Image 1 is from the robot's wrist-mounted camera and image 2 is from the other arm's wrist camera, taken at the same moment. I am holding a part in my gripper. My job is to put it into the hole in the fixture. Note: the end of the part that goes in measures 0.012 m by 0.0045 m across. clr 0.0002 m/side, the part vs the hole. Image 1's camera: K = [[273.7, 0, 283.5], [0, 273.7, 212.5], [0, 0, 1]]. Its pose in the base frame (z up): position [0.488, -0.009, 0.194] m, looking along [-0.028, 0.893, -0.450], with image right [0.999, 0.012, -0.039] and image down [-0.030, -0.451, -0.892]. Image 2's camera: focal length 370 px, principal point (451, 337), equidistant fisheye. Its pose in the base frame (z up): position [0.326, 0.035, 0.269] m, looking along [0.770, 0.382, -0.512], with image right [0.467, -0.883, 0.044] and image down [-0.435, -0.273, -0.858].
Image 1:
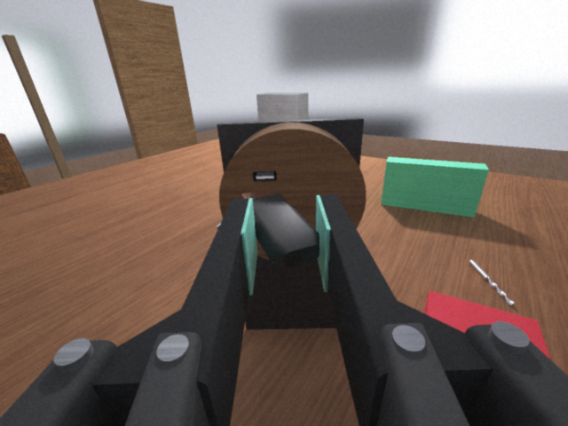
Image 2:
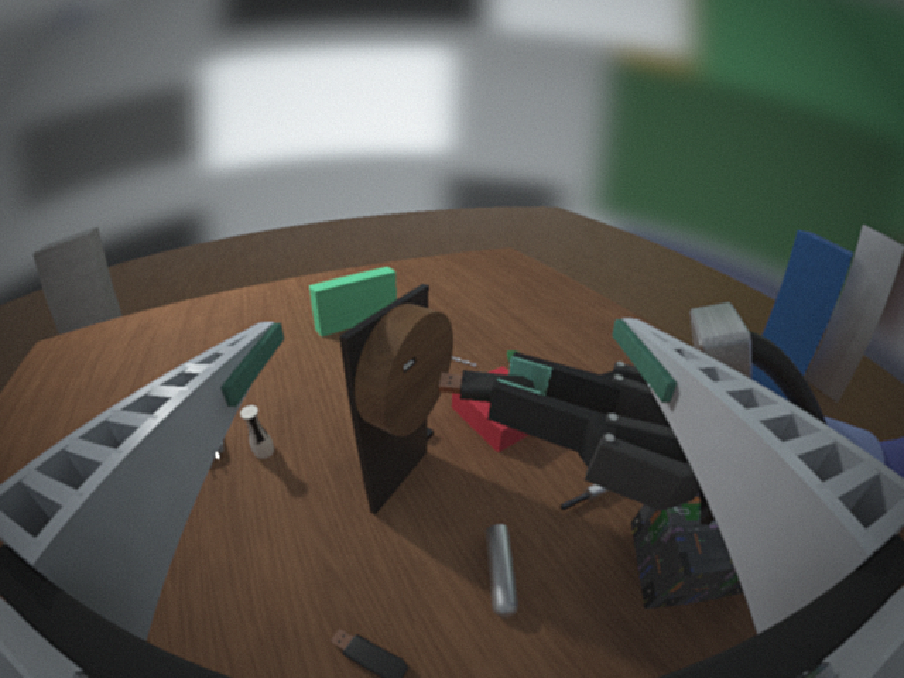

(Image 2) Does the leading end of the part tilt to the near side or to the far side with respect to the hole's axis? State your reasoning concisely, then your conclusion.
If it were straight, the part would be seen about 68° from end-on
It's seen about 86° from end-on
Its back end leans 86 - 68 = 18° to the far side, so its leading end points to the near side
Answer: Near side
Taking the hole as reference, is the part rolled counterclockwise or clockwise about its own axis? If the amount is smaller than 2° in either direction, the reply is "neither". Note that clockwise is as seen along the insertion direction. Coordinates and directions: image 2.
neither
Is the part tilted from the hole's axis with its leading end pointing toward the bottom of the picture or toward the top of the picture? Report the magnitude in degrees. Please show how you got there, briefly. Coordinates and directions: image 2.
Leading end at (439, 382)
20 mm back along its center line: (475, 385)
If it were straight, that would be at (472, 393)
The difference has a component of 8.7 px toward the top of the picture
At about 1.82 px/mm, that's 8.7 / 1.82 = 4.8 mm
Its back end leans asin(4.8 / 20) = 14° that way, so its leading end points toward the bottom of the picture
Answer: 14° down
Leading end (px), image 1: (254, 195)
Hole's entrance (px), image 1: (264, 176)
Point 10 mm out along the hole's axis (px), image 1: (263, 182)
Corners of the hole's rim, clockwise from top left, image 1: (252, 172), (275, 171), (276, 180), (253, 181)
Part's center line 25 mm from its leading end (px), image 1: (272, 218)
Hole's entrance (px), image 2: (409, 364)
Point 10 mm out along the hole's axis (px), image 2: (424, 369)
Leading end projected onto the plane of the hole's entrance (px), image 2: (406, 370)
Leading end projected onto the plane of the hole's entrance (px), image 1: (259, 179)
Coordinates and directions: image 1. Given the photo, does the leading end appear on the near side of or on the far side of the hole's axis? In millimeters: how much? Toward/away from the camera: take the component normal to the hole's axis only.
2.8 mm to the far side
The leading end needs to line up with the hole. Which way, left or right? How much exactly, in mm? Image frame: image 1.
2.5 mm right
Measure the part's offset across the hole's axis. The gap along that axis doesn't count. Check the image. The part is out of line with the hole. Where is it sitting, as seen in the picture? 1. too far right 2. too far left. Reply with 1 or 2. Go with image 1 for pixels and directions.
2
